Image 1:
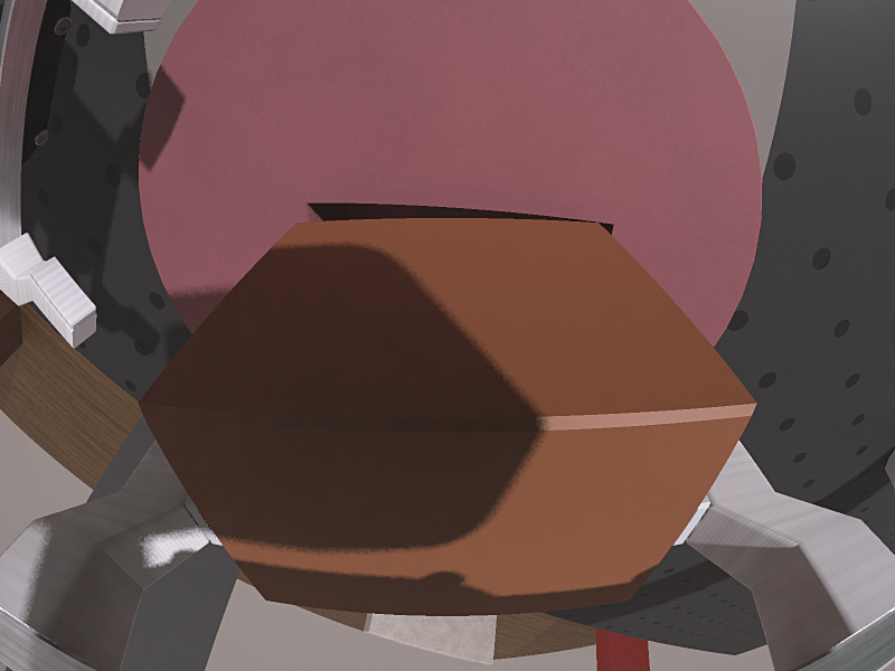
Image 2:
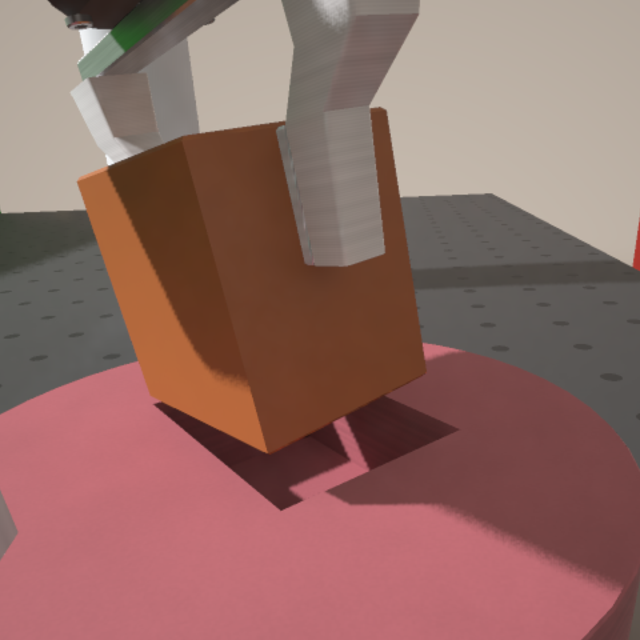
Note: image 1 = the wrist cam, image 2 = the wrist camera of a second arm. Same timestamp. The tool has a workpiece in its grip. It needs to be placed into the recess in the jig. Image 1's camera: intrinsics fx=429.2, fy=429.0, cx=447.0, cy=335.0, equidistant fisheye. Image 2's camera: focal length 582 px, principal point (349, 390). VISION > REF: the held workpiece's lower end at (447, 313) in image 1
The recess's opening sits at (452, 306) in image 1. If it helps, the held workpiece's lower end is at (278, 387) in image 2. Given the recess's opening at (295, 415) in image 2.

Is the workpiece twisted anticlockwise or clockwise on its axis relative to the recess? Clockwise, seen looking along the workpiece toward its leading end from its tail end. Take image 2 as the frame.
anticlockwise
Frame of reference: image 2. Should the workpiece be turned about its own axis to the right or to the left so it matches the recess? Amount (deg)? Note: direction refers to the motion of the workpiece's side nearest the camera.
left, 1.8 degrees
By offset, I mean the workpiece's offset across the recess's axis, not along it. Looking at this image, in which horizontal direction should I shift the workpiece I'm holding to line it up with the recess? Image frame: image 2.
To the right.
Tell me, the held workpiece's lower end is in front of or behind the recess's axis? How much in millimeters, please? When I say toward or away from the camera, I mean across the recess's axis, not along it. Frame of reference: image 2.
in front, 2.2 mm
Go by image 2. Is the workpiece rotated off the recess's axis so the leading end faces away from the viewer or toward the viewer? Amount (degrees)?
toward, 2.7 degrees
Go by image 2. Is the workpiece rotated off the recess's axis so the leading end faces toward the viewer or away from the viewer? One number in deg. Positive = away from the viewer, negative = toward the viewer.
-2.7
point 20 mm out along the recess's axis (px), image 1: (441, 365)
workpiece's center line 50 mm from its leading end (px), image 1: (447, 531)
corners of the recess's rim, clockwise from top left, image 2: (152, 404), (303, 359), (460, 429), (280, 511)
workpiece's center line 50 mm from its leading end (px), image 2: (220, 161)
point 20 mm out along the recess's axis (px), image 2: (288, 337)
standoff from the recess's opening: 8.7 mm
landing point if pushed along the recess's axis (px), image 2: (281, 421)
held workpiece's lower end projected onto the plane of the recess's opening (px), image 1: (451, 291)
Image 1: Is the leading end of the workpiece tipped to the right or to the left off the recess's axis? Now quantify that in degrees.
left, 5.6 degrees
